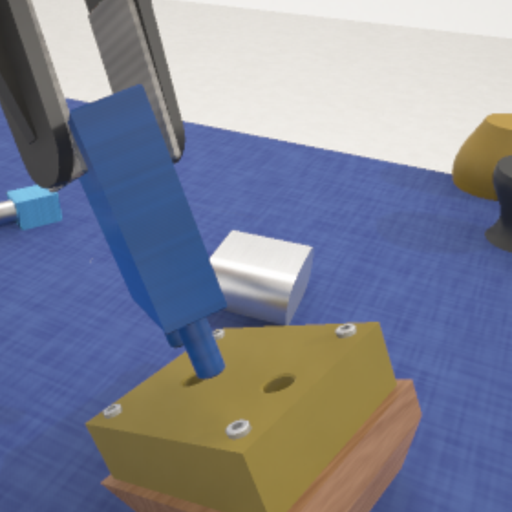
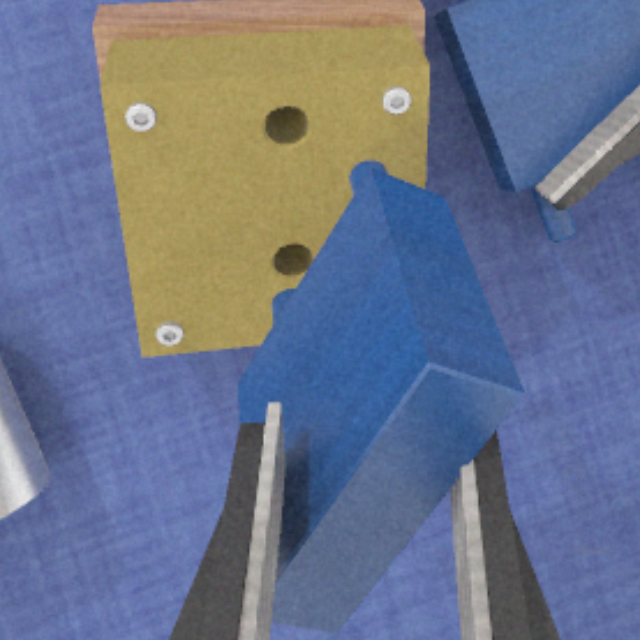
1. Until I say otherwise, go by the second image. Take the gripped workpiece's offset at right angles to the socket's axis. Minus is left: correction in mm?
-4.9 mm
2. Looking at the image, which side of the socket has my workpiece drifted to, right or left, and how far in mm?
Right, 4.9 mm
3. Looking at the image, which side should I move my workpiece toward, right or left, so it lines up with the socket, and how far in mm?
Left, 4.9 mm
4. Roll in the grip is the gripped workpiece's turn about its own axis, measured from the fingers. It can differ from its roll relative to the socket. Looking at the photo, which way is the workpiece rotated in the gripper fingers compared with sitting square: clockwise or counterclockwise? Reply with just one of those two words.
clockwise
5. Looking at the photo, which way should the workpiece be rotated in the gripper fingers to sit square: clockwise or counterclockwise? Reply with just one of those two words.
counterclockwise
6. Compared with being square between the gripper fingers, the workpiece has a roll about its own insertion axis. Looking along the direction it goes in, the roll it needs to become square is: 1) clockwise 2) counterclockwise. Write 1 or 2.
2
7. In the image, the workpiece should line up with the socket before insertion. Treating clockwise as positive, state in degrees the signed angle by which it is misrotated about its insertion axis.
+29°
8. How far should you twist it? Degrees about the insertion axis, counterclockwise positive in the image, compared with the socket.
+29
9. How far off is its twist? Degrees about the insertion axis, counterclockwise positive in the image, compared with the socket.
-29
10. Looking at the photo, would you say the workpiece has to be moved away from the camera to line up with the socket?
No
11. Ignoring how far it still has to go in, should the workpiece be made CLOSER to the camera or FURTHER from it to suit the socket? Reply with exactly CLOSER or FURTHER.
CLOSER
